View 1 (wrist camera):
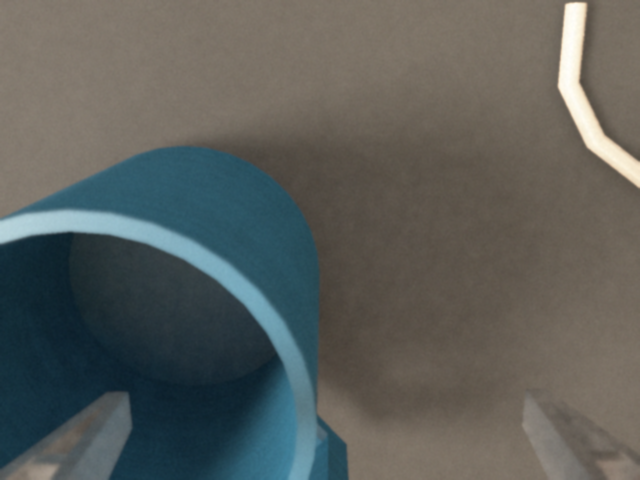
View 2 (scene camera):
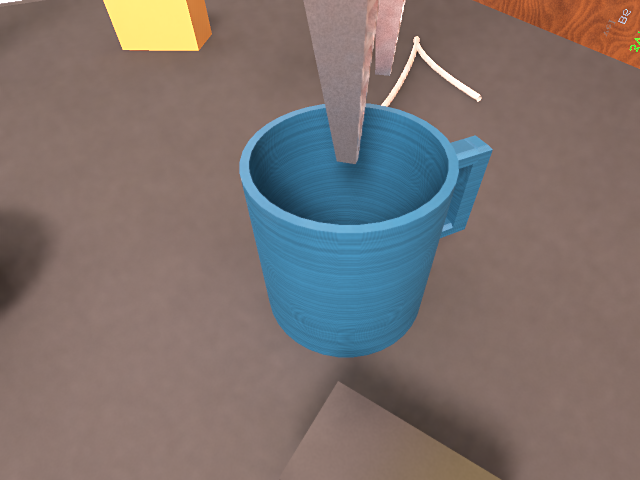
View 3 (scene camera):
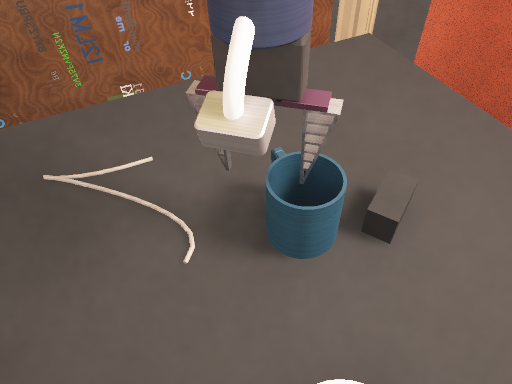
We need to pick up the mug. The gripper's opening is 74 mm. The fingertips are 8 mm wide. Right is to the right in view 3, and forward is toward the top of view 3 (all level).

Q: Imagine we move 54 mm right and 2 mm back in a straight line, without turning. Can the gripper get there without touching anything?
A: No.
